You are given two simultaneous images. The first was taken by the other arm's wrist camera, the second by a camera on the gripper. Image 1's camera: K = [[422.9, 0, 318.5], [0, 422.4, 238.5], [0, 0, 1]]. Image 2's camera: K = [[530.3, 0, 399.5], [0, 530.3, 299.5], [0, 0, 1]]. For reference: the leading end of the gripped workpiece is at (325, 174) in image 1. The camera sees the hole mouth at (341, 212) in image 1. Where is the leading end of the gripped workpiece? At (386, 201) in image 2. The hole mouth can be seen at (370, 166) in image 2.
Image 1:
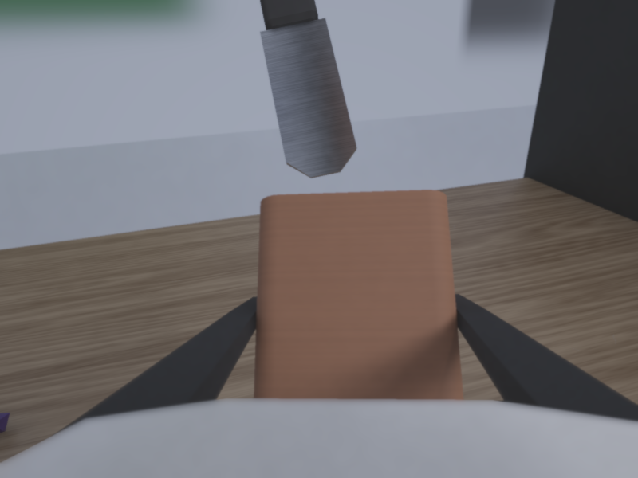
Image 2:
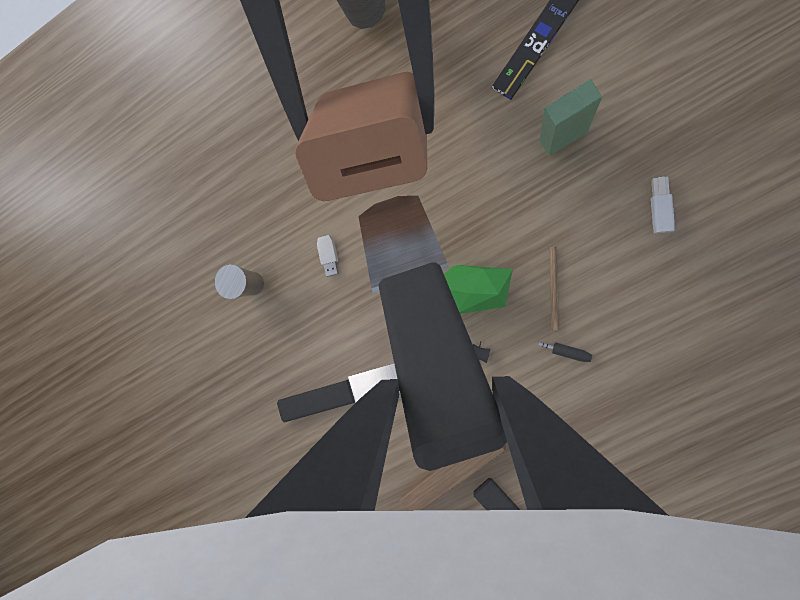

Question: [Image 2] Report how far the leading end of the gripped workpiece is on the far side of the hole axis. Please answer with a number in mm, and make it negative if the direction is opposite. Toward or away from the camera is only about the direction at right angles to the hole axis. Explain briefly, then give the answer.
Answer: Image 2: tip at (386, 201), hole at (370, 166)
Image 1: tip at (325, 174), hole at (341, 212)
Let g be the gap along the axis, d the offset away from image 2's camera, and s the offset to the right in image 2
s ≈ 9.6 mm
In image 2 it looks 13.6 mm out along the axis: 0.43 g + 0.9 d - 0.04 s = 13.6
In image 1 it looks 14.4 mm out along the axis: 0.95 g - 0.28 d - 0.13 s = 14.4
Solving: g = 18.5 mm, d = 6.7 mm
So: +6.7
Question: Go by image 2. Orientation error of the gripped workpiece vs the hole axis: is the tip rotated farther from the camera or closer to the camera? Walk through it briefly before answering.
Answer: Tip at (386, 201)
50 mm back along its center line: (402, 254)
If it were straight, that would be at (379, 264)
The difference has a component of 12.6 px closer to the camera
At about 2.18 px/mm, that's 12.6 / 2.18 = 5.8 mm
Its back end leans asin(5.8 / 50) = 7° that way, so its tip points farther from the camera
So: farther
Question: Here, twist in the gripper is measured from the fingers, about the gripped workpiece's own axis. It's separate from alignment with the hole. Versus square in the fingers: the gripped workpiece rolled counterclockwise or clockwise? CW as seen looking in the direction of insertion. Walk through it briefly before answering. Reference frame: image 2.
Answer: Across its tip, its midline runs from (374, 205) to (398, 196)
Square in the fingers, that would run from (374, 202) to (399, 199)
So it's rolled about 12° counterclockwise
So: counterclockwise
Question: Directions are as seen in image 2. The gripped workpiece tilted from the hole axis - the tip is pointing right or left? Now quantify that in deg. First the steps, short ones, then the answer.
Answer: Tip at (386, 201)
50 mm back along its center line: (402, 254)
If it were straight, that would be at (379, 264)
The difference has a component of 21.4 px right
At about 2.64 px/mm, that's 21.4 / 2.64 = 8.1 mm
Its back end leans asin(8.1 / 50) = 9° that way, so its tip points left
So: left, 9°
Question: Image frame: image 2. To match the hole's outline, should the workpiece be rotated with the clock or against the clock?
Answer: with
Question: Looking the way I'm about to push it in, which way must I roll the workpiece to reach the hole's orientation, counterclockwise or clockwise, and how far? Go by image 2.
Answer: Clockwise, 2°.
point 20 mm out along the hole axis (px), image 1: (340, 159)
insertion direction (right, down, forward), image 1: [0.00, 0.97, -0.25]
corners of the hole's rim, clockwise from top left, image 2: (339, 169), (399, 155), (402, 163), (342, 176)
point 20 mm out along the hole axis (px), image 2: (367, 185)
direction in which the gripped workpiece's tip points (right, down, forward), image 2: [-0.14, -0.55, 0.82]
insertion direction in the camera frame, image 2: [0.04, -0.63, 0.78]
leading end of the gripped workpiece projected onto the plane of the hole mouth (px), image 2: (388, 182)
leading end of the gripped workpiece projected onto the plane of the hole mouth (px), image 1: (326, 220)
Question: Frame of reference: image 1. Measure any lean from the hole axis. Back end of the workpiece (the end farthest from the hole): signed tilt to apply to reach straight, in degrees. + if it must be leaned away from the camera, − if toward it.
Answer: 2°
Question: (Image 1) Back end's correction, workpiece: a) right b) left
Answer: a
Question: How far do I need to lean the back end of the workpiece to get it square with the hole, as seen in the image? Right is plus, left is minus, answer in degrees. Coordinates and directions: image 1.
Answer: 11°
